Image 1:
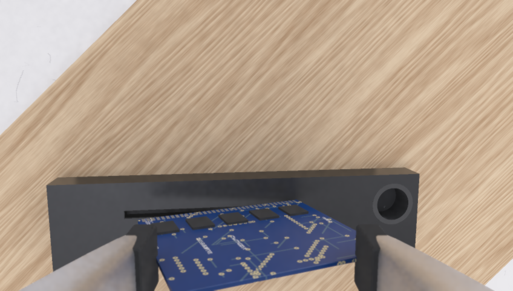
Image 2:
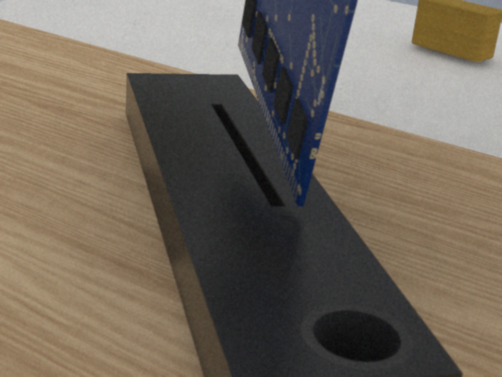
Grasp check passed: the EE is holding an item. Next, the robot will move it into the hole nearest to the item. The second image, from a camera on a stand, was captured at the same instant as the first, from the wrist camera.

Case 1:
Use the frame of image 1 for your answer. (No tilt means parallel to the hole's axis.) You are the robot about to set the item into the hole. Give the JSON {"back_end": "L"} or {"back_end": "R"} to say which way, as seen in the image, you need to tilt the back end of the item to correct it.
{"back_end": "L"}

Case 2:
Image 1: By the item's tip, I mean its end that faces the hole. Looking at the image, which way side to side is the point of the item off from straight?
Left

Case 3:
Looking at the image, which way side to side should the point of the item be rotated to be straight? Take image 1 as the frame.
Right

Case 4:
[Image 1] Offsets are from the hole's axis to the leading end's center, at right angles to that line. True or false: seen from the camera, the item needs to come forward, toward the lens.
False

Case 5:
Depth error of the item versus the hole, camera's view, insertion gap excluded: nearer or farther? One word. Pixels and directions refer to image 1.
nearer

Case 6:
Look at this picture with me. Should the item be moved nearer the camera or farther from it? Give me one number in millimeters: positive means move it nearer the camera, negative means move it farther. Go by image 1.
-3.3 mm

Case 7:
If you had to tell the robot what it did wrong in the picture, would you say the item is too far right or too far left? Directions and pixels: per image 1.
I'd say it's too far right.

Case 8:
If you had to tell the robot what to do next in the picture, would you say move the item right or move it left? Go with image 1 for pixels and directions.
I'd say move it left.
